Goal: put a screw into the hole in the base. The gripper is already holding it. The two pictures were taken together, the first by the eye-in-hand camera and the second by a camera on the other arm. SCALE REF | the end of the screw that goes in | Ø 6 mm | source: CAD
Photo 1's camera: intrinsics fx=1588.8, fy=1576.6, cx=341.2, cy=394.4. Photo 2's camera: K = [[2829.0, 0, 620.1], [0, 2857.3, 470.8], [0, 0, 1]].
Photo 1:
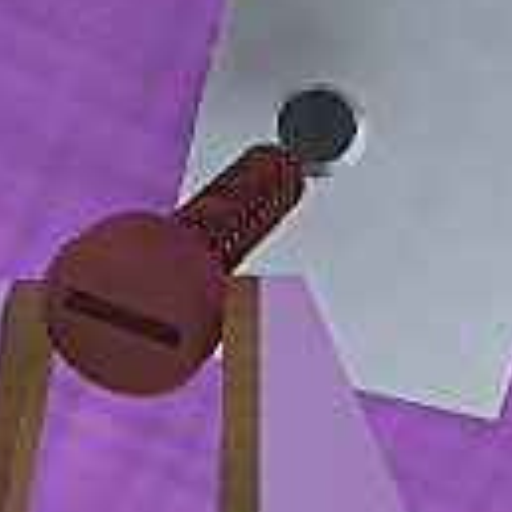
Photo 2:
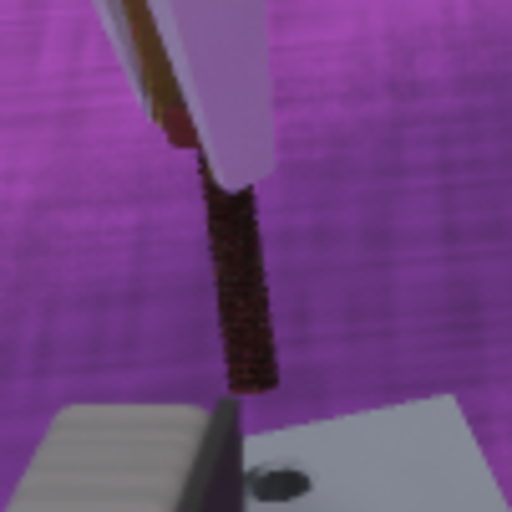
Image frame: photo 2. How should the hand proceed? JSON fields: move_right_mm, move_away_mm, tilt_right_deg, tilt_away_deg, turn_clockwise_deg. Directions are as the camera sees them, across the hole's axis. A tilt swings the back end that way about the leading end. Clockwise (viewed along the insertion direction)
{"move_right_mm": 1.3, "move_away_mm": -3.2, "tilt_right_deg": -1, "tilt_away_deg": -16, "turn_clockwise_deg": 0}
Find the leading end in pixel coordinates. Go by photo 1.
(271,178)
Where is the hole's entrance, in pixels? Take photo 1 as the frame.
(316,131)
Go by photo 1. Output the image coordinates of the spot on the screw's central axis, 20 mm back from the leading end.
(188,256)
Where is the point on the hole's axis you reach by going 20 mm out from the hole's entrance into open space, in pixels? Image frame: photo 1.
(312,227)
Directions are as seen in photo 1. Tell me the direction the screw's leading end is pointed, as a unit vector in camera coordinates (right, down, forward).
[0.25, -0.39, 0.89]
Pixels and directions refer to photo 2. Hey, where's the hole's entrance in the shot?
(279,480)
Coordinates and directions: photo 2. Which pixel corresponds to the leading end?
(254,387)
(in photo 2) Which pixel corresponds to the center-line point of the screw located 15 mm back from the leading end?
(236,255)
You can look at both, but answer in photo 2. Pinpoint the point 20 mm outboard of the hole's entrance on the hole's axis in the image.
(257,326)
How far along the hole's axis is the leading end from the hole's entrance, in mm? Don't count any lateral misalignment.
10.4 mm
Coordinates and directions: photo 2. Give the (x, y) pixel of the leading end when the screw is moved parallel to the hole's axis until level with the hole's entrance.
(265,466)
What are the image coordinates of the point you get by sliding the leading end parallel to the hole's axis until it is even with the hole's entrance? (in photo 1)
(276,131)
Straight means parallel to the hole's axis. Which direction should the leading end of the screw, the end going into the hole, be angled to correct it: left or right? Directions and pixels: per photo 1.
left
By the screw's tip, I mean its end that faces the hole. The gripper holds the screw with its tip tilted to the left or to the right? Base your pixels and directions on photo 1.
The tip is tilted to the right.
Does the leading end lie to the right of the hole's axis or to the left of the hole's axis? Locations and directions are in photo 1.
left
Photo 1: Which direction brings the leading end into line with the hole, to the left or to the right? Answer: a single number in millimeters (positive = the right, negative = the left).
3.4
